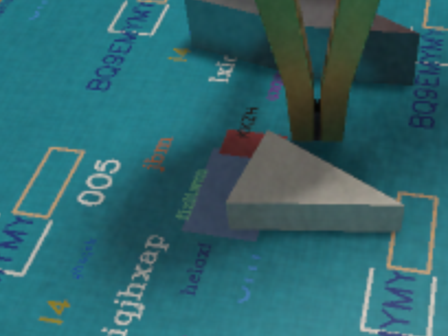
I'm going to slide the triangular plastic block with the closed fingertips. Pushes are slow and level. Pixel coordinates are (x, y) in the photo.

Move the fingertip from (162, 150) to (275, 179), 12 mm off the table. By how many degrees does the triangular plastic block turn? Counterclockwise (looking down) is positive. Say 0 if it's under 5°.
0
